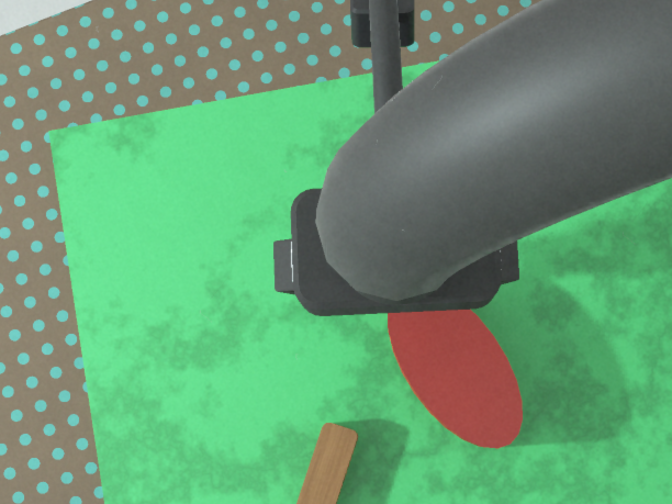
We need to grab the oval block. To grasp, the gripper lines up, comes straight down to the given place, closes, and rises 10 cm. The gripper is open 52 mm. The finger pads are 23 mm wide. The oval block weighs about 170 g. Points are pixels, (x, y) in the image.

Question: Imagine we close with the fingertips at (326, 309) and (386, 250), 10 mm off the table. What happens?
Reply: The fingers miss it, and close on air.
